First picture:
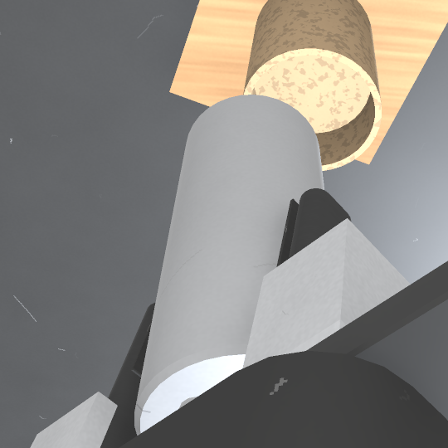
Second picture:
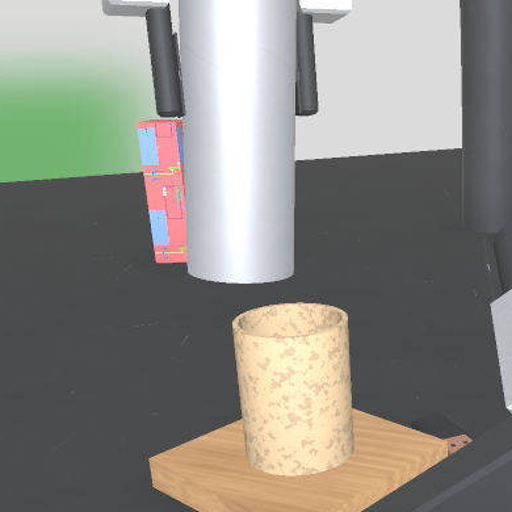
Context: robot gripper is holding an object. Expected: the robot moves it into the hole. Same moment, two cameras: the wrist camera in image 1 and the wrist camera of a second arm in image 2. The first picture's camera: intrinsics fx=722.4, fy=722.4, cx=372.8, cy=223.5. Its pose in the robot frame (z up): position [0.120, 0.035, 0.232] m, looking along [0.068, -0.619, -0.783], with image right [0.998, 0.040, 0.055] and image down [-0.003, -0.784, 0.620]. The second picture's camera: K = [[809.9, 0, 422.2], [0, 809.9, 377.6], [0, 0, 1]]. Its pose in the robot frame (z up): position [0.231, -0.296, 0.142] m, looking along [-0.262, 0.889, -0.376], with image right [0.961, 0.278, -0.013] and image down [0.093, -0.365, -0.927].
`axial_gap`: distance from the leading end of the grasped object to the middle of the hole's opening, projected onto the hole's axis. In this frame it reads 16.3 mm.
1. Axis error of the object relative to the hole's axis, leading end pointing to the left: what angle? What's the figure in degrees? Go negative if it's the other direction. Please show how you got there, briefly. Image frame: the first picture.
Leading end at (253, 155)
50 mm back along its center line: (249, 279)
If it were straight, that would be at (234, 291)
The difference has a component of 14.0 px to the right
At about 5.09 px/mm, that's 14.0 / 5.09 = 2.8 mm
Its back end leans asin(2.8 / 50) = 3° that way, so its leading end points to the left
Final answer: 3
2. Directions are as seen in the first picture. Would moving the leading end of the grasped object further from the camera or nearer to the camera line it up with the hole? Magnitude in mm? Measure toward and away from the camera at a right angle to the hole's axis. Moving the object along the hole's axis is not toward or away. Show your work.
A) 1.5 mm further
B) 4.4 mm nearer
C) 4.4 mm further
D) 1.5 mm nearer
The first picture: leading end at (253, 155), hole at (312, 113)
The second picture: leading end at (241, 271), hole at (290, 319)
Let g be the gap along the axis, d the offset away from the first picture's camera, and s the offset to the right in the first picture
s ≈ -14.3 mm
In the first picture it looks 11.1 mm out along the axis: 0.5 g + 0.87 d + 0.06 s = 11.1
In the second picture it looks 16.6 mm out along the axis: 0.95 g - 0.26 d - 0.16 s = 16.6
Solving: g = 16.3 mm, d = 4.4 mm
Final answer: B
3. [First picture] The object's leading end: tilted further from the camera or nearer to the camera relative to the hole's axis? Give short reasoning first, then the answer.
Leading end at (253, 155)
50 mm back along its center line: (249, 279)
If it were straight, that would be at (234, 291)
The difference has a component of 12.5 px nearer to the camera
At about 3.66 px/mm, that's 12.5 / 3.66 = 3.4 mm
Its back end leans asin(3.4 / 50) = 4° that way, so its leading end points further from the camera
Final answer: further
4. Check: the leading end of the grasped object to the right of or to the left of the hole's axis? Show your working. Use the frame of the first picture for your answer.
Leading end at (253, 155), hole at (312, 113)
Gap along the axis ≈ 16.3 mm
Pushed straight in, it lands at (258, 123)
Its miss has a component of 53.2 px to the left
Scale that way ≈ 3.71 px/mm
Offset = 53.2 / 3.71 = 14.3 mm
Final answer: left
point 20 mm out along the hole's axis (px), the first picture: (311, 153)
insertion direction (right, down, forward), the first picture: [-0.05, -0.62, 0.78]
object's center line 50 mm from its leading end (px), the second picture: (239, 109)
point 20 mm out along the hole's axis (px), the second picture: (285, 260)
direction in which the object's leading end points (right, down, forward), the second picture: [-0.06, 0.94, 0.34]
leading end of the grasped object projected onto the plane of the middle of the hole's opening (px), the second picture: (246, 318)
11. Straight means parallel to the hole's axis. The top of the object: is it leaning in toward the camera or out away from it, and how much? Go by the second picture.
Out away from the camera, 2 degrees
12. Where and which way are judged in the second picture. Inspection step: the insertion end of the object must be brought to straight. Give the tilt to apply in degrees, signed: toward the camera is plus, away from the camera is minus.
-2°
